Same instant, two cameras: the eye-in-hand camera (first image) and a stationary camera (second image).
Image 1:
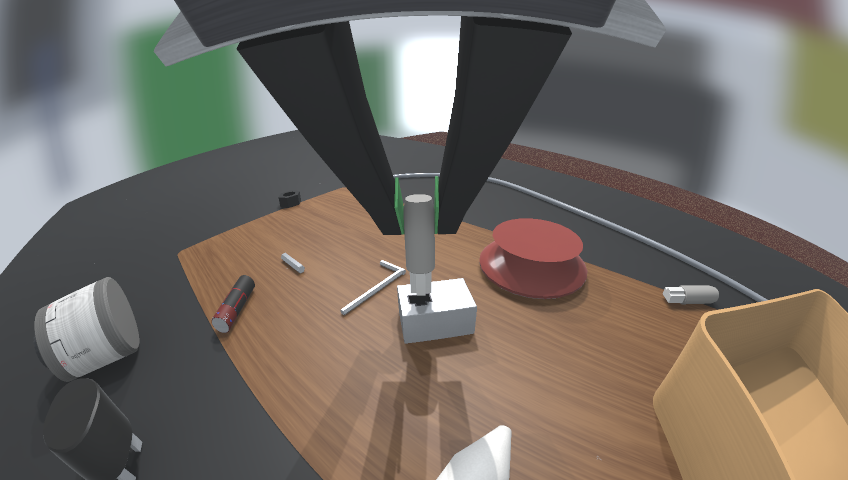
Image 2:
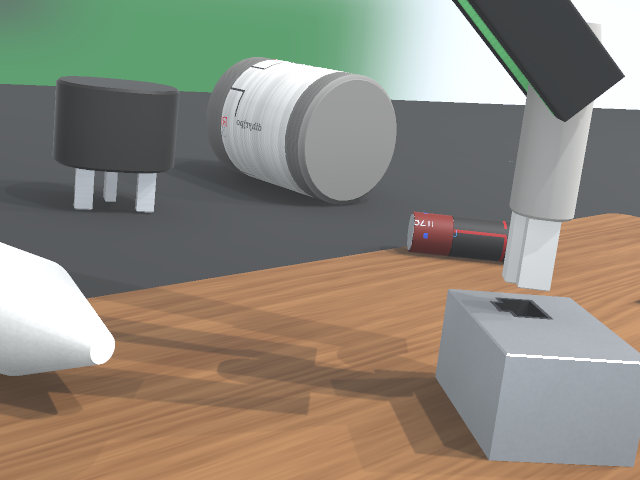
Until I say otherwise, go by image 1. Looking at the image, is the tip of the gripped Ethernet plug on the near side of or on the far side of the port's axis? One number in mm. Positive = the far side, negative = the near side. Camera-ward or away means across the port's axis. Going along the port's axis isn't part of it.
0.1

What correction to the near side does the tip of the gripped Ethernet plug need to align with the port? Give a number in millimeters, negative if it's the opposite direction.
0.1

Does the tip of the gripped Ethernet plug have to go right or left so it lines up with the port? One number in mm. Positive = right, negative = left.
-1.1

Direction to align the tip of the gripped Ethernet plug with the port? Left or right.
left

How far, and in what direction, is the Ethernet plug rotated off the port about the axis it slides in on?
10 degrees clockwise

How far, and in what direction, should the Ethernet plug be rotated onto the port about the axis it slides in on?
10 degrees counterclockwise

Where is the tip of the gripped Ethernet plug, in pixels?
[421, 290]

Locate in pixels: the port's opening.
[419, 298]

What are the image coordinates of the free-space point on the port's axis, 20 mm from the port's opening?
[418, 269]

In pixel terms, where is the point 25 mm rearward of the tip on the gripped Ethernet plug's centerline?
[420, 251]

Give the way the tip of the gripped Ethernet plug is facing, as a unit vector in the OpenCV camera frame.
[0.02, 0.88, 0.47]

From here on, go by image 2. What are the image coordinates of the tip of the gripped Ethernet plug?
[529, 282]

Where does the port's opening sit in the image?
[523, 308]

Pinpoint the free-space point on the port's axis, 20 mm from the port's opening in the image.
[538, 217]

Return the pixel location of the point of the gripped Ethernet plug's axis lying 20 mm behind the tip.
[544, 190]

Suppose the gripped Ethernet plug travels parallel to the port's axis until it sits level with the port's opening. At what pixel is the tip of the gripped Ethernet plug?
[524, 309]

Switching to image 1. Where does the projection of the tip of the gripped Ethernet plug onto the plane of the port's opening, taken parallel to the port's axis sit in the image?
[421, 298]

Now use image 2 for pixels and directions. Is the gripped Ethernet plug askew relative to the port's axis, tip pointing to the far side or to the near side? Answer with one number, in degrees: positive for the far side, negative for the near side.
0
